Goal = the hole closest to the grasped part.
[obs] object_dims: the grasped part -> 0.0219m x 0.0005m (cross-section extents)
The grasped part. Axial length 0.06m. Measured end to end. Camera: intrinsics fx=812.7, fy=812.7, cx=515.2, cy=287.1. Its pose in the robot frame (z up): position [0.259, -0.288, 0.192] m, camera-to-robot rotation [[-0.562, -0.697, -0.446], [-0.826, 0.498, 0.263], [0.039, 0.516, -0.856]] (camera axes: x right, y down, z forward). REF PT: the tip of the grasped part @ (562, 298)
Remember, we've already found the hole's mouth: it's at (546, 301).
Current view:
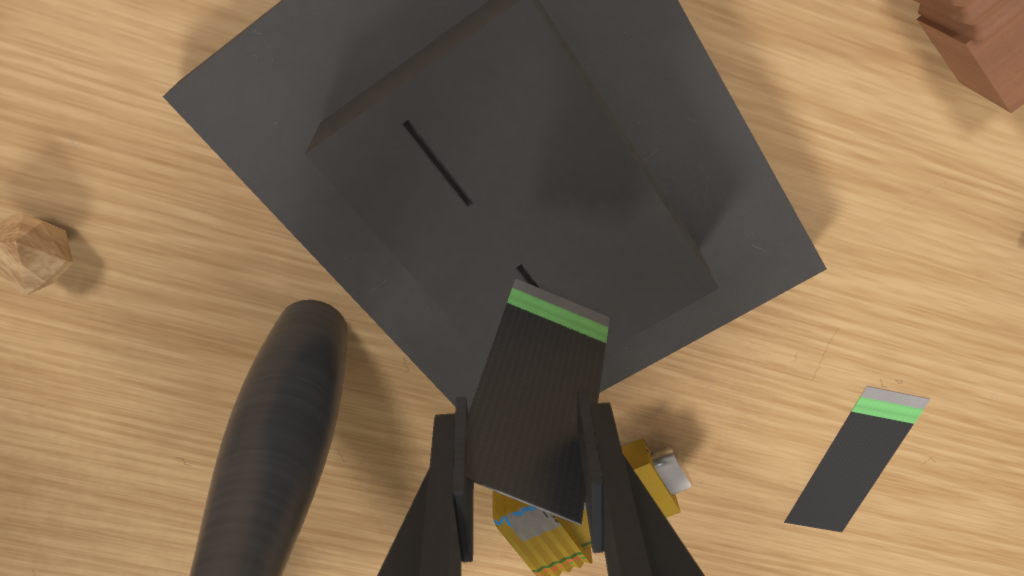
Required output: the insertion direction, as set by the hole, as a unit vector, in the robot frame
[0.00, 0.00, -1.00]

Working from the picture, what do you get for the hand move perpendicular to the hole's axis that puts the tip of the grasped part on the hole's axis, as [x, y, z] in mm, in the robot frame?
[-6.0, 7.0, 0.0]

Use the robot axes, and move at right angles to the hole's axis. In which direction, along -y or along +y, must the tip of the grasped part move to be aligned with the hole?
+y

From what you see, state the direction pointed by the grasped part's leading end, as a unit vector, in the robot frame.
[-0.13, -0.16, -0.98]

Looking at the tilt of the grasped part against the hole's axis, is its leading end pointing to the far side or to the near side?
Far side

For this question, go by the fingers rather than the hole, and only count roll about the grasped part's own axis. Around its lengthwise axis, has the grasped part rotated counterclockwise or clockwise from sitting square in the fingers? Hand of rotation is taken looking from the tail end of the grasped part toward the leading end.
Clockwise

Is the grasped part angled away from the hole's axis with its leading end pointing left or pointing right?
Right

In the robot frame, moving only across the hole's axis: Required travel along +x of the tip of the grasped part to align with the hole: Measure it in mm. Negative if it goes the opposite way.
-6.0

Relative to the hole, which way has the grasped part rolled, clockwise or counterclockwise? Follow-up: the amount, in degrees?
35 degrees counterclockwise

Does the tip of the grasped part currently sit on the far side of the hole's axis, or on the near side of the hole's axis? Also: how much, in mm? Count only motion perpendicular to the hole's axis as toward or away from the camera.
8.5 mm to the near side

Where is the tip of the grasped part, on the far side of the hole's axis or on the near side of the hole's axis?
Near side

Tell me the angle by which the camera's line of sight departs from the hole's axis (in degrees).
32

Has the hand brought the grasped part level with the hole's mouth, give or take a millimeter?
No

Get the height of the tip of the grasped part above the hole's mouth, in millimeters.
13.4

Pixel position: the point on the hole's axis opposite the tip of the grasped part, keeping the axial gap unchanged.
(550, 333)

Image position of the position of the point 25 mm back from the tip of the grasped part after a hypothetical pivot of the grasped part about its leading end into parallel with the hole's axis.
(574, 369)

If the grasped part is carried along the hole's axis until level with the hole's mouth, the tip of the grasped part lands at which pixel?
(557, 267)
